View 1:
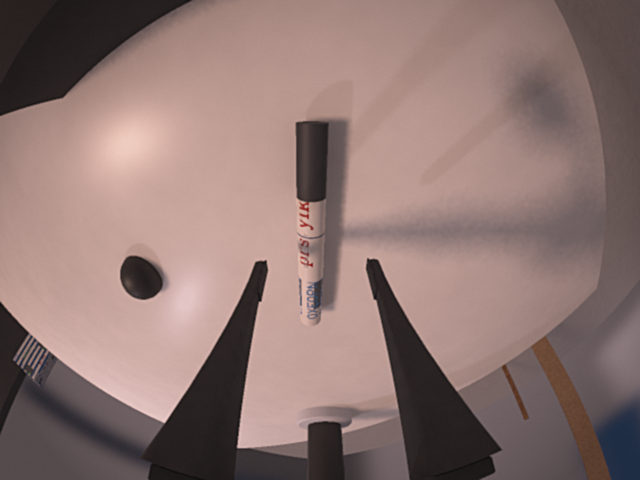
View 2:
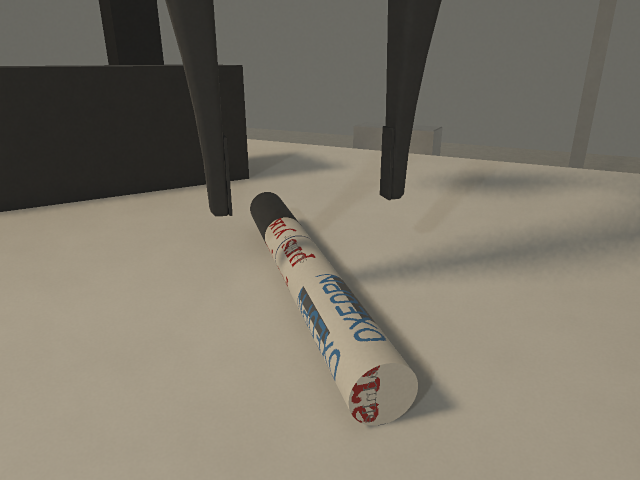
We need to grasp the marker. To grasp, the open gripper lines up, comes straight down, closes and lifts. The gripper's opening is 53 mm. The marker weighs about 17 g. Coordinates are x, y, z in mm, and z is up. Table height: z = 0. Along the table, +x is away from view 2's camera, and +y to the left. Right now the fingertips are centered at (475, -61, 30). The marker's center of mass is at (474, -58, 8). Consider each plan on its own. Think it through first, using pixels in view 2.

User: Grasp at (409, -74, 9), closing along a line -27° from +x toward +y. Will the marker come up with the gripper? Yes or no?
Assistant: Open fingertips: (310, 469) and (403, 323)
Their height above the table: 9 mm
Way in: clear.
The fingers overlap it by 7 mm from their tips.
They meet a corner or a slope.
That's too steep for friction to hold.
Answer: No

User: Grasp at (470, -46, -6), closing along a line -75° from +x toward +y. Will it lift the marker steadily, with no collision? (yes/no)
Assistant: Open fingertips: (191, 314) and (341, 295)
Their height above the table: -6 mm
Way in: a finger hits the table at (339, 279).
Answer: no

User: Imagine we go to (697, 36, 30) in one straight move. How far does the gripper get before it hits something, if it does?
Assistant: Path of the gripper's tip: (311, 204) to (191, 122)
Height above the table: 30 mm to 30 mm
After 147 mm, a finger hits the box at (146, 66).
Answer: About 147 mm

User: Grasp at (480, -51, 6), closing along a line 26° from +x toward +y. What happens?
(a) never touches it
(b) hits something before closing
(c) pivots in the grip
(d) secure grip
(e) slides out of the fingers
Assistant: Open fingertips: (260, 238) and (316, 292)
Their height above the table: 6 mm
Way in: a finger hits the marker at (316, 265).
Answer: b
